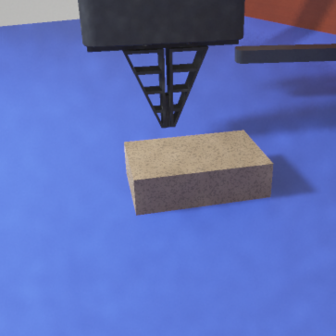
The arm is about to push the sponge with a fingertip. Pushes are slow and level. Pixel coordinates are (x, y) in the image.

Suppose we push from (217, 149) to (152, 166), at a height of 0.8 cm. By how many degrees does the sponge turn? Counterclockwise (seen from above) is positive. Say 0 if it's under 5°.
8
